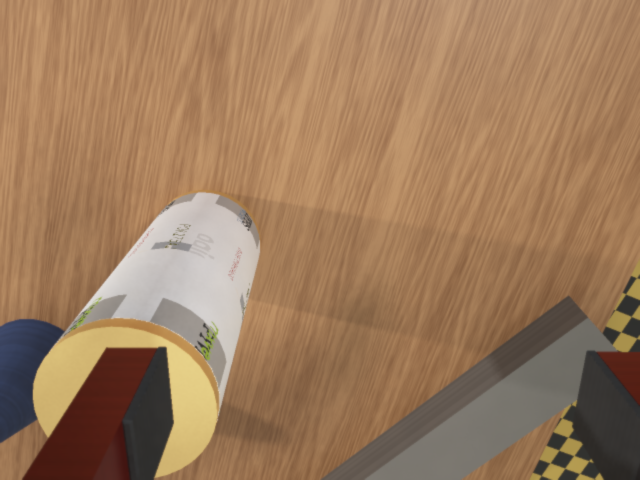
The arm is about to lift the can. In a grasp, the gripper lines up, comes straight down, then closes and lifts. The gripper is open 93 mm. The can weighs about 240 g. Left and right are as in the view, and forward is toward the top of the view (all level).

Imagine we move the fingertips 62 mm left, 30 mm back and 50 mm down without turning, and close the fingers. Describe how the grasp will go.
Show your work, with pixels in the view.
Open fingertips: (26, 372) and (312, 374)
Their height above the table: 112 mm
Way in: clear.
The fingers overlap it by 22 mm from their tips.
Width at the pads: 53 mm
Once gripped, the pads press on it head-on.
Weight: about 240 g
Center of mass: (177, 302), 3 mm horizontally from the middle of where it's gripped
The pads can hold that.
Answer: It's held firmly, and lifts cleanly.
